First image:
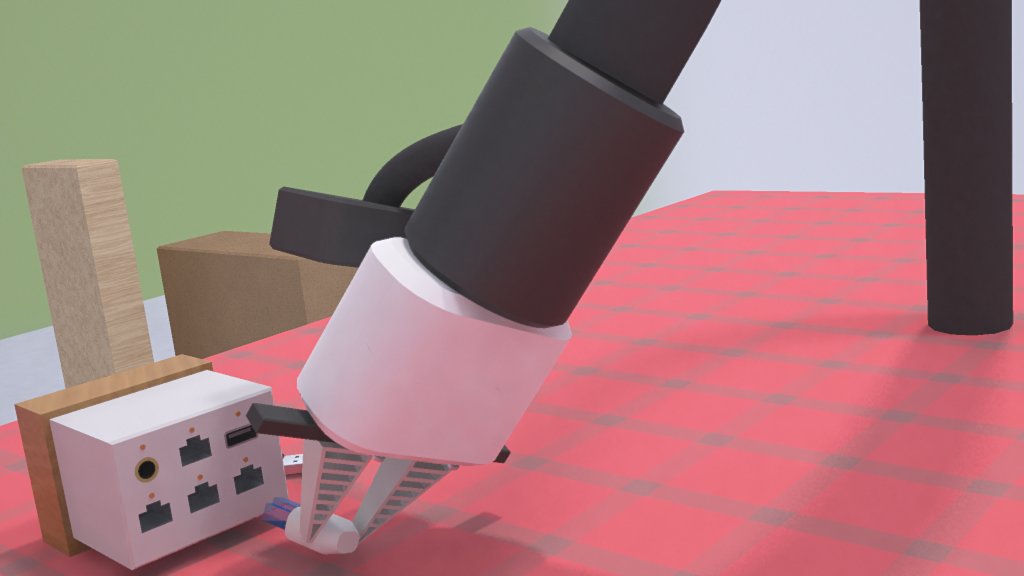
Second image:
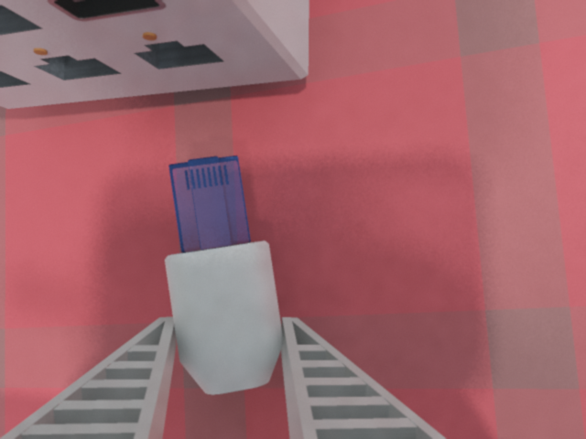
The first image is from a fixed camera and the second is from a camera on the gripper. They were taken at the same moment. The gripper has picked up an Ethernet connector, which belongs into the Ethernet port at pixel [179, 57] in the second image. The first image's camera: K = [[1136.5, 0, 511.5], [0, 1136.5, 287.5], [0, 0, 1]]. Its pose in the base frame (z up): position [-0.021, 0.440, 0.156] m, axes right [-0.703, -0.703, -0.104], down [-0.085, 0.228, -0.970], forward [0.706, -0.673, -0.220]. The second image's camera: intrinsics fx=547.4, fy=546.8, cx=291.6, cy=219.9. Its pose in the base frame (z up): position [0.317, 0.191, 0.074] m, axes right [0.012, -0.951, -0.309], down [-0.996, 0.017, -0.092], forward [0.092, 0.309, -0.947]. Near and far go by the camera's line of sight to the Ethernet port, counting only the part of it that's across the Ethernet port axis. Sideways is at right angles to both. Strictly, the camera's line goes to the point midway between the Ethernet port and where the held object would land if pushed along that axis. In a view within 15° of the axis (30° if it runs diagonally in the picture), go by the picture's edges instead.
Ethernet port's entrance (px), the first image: (248, 480)

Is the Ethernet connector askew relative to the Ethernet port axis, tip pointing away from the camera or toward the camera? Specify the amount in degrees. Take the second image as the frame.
toward, 2 degrees

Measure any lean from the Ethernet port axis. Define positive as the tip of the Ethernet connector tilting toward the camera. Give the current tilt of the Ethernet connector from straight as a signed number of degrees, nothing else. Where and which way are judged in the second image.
2
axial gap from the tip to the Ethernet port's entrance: 15.2 mm
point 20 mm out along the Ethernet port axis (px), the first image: (278, 491)

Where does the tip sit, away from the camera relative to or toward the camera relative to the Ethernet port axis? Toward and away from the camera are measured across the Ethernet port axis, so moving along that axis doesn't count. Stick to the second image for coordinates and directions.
away
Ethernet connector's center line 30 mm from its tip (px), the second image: (229, 334)
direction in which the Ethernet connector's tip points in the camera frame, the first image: [-0.80, -0.17, 0.58]
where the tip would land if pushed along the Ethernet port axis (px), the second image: (206, 76)
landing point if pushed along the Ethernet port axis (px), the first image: (252, 502)
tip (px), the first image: (274, 511)

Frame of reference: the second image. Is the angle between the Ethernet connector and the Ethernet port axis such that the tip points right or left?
left

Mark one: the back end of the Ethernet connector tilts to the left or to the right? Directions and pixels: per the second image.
right

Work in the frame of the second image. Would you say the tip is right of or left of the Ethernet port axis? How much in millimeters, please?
right, 4.5 mm

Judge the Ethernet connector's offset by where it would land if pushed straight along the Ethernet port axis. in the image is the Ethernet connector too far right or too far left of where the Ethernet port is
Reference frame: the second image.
too far right
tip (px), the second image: (204, 162)
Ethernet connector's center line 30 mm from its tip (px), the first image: (331, 534)

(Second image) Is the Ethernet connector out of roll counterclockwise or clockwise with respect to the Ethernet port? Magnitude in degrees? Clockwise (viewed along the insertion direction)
clockwise, 24 degrees
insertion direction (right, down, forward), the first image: [-0.70, -0.08, 0.71]
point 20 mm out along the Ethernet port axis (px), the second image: (175, 181)

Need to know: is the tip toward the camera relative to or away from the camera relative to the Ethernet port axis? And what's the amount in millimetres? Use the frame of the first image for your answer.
away, 5.7 mm

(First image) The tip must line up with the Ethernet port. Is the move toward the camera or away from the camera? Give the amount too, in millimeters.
toward, 5.7 mm
